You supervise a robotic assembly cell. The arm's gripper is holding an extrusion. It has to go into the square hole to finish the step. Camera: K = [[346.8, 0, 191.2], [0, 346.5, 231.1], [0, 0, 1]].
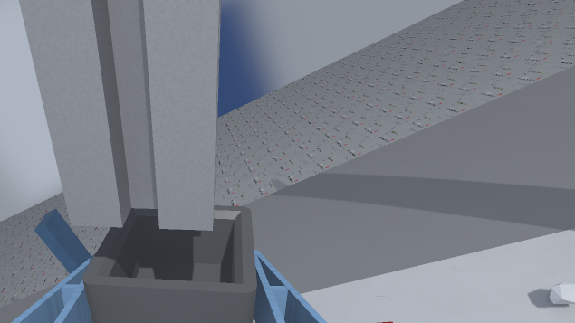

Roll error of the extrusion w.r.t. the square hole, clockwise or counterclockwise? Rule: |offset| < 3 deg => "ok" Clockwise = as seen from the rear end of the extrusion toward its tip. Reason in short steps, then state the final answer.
Across its tip, its midline runs from (93, 194) to (214, 197)
Matched to the square hole, that would run from (93, 193) to (214, 198)
So it's rolled about 1° counterclockwise
So: ok
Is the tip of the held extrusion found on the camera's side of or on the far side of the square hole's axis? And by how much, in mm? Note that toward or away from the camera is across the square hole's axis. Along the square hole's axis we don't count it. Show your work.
Tip at (153, 195), square hole at (178, 238)
Gap along the axis ≈ 15.3 mm
Pushed straight in, it lands at (157, 247)
Its miss has a component of 6.9 px towards the camera
Scale that way ≈ 2.03 px/mm
Offset = 6.9 / 2.03 = 3.4 mm
So: camera's side, 3.4 mm
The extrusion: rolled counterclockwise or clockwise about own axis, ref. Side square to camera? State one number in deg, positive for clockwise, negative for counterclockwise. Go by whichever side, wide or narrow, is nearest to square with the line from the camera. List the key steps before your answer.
Across its tip, its midline runs from (93, 194) to (214, 197)
Square to the camera, that would run from (90, 199) to (213, 191)
So it's rolled about 12° clockwise
So: 12
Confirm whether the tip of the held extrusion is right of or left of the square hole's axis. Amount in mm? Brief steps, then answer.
Tip at (153, 195), square hole at (178, 238)
Gap along the axis ≈ 15.3 mm
Pushed straight in, it lands at (157, 247)
Its miss has a component of 21.2 px left
Scale that way ≈ 3.67 px/mm
Offset = 21.2 / 3.67 = 5.8 mm
So: left, 5.8 mm
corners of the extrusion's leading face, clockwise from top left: (110, 170), (215, 172), (212, 230), (70, 225)
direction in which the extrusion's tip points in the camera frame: [0.01, 0.84, 0.54]
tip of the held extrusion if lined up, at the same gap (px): (175, 188)
